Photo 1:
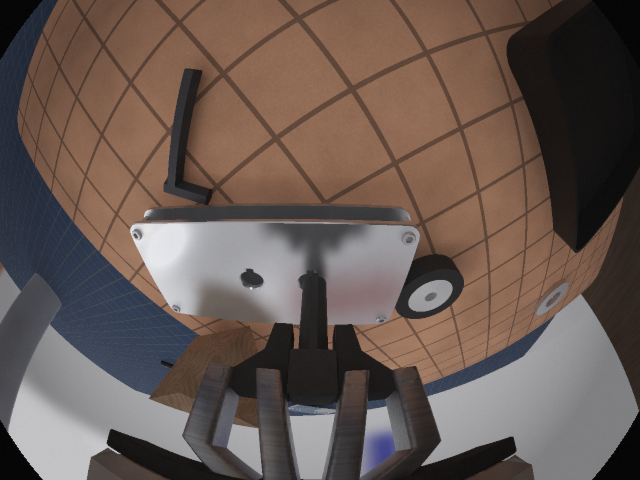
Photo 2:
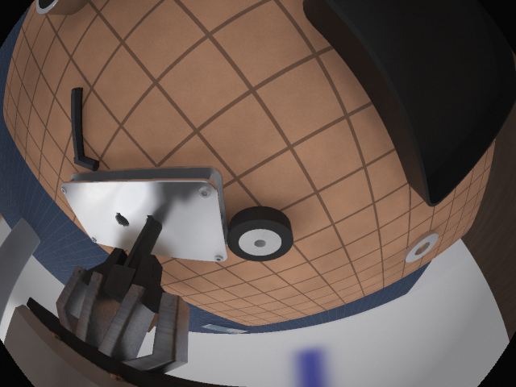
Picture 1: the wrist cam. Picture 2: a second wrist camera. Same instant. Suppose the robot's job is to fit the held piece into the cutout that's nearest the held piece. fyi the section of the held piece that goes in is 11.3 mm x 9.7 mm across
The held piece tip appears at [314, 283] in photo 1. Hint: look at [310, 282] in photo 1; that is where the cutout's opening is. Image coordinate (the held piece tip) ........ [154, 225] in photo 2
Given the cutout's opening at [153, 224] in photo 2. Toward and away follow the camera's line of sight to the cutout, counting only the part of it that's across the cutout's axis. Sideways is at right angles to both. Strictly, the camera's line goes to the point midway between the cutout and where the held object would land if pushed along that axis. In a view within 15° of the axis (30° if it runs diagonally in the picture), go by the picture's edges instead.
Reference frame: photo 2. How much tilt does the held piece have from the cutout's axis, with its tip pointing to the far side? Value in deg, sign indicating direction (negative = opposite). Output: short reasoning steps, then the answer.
If it were straight, the held piece would be seen about 55° from end-on
It's seen about 55° from end-on
Its rear end leans 55 - 55 = 0°
Final answer: 0
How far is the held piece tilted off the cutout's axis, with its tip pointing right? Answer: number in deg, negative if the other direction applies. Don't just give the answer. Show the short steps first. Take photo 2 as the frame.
Tip at [154, 225]
30 mm back along its center line: [133, 268]
If it were straight, that would be at [133, 268]
The difference has a component of 0.1 px left
At about 2.04 px/mm, that's 0.1 / 2.04 = 0.0 mm
Its rear end leans asin(0.0 / 30) = 0° that way
Final answer: 0
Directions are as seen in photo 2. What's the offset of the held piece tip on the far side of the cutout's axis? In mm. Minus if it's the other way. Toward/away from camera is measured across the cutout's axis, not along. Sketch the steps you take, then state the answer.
Photo 2: tip at [154, 225], cutout at [153, 224]
Photo 1: tip at [314, 283], cutout at [310, 282]
Let g be the gap along the axis, d the offset away from photo 2's camera, and s the offset to the right in photo 2
s ≈ 0.8 mm
In photo 2 it looks 0.1 mm out along the axis: 0.81 g + 0.58 d = 0.1
In photo 1 it looks 1.6 mm across the axis (right is positive): -0.61 d + 0.79 s = 1.6
Solving: g = 1.3 mm, d = -1.6 mm
Final answer: -1.6
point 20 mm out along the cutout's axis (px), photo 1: [309, 322]
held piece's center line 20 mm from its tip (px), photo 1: [313, 324]
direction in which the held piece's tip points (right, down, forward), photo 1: [0.01, -0.59, 0.81]
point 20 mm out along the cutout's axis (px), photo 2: [140, 251]
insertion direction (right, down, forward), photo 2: [0.00, -0.58, 0.81]
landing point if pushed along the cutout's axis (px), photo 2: [155, 223]
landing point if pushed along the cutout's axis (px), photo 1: [314, 281]
